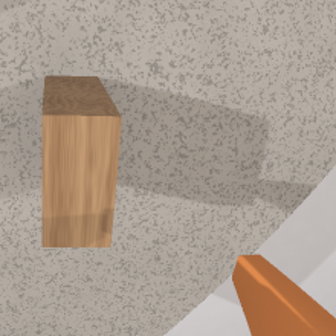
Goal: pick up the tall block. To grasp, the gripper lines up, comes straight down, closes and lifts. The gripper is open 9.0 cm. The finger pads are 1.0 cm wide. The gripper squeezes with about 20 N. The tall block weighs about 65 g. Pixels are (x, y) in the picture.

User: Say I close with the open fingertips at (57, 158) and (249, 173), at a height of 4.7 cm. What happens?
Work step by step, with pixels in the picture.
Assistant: Way in: a finger hits the tall block at (58, 177).
Answer: A finger hits the tall block on the way in.
